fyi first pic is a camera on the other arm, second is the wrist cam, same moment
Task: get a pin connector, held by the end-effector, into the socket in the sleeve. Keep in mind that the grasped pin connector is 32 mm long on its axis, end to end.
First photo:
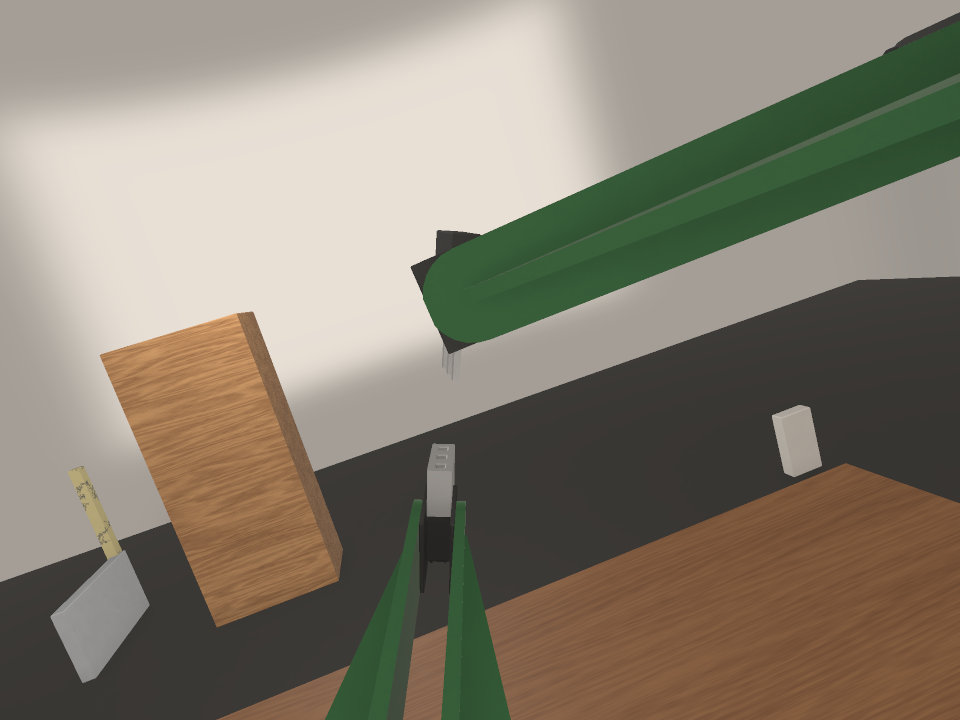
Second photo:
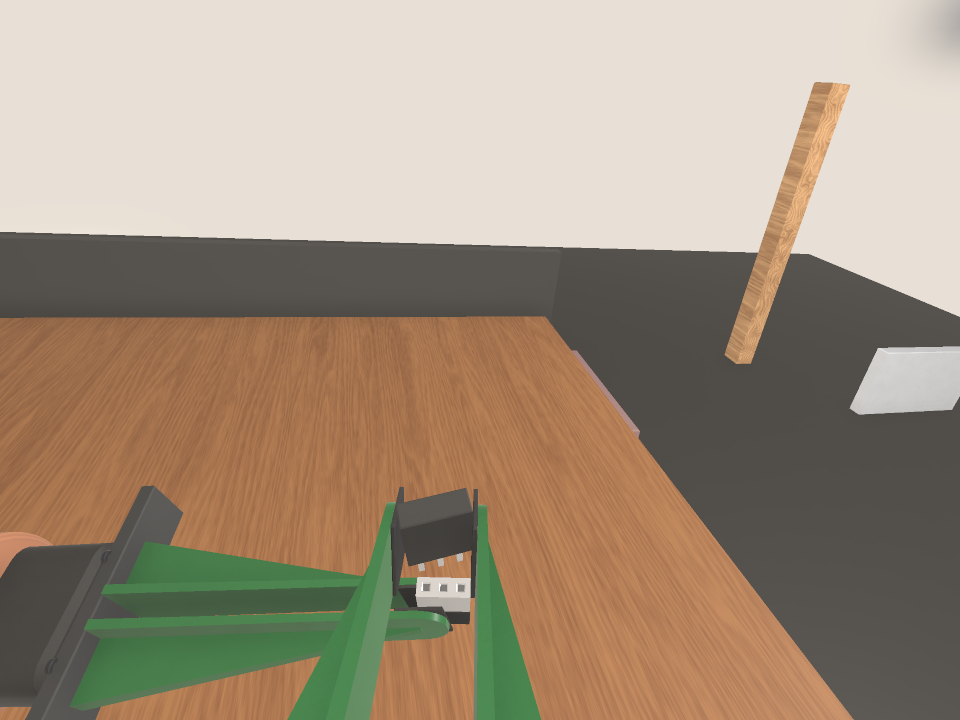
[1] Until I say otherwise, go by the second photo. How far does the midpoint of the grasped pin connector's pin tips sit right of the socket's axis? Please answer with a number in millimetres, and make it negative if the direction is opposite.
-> -0.3

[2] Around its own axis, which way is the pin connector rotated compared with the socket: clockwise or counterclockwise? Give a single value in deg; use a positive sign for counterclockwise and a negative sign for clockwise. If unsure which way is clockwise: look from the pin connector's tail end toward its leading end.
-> 15.8

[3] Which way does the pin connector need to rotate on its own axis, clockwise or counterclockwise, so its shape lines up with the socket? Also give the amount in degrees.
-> Clockwise, 15.8°

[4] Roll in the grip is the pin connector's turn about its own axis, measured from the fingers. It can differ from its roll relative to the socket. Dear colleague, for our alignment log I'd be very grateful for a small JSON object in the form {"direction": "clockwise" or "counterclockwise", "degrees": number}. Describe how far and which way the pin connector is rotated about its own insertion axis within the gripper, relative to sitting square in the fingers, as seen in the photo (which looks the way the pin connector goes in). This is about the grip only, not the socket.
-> {"direction": "counterclockwise", "degrees": 15.8}

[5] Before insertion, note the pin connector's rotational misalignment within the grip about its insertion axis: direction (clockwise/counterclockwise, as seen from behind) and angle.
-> Counterclockwise, 15.8°

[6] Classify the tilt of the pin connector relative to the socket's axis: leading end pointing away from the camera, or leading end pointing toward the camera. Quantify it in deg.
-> Away, 1.8°

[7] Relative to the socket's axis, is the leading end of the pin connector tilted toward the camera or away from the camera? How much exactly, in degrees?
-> Away, 1.8°

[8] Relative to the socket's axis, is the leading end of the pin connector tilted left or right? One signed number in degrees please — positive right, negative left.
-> 1.1
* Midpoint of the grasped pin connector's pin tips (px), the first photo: [450, 373]
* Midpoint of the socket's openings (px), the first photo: [441, 456]
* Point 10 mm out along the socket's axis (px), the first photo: [442, 417]
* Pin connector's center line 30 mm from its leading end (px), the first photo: [457, 240]
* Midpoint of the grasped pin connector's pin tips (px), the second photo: [440, 563]
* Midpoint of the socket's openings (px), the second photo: [443, 587]
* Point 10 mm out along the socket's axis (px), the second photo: [442, 573]
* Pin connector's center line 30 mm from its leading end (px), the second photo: [434, 511]
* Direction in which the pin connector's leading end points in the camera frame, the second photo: [-0.01, 0.66, 0.75]
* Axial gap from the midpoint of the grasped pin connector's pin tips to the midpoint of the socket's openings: 20.7 mm
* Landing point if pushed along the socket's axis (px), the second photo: [442, 593]
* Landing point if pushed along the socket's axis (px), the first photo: [448, 457]
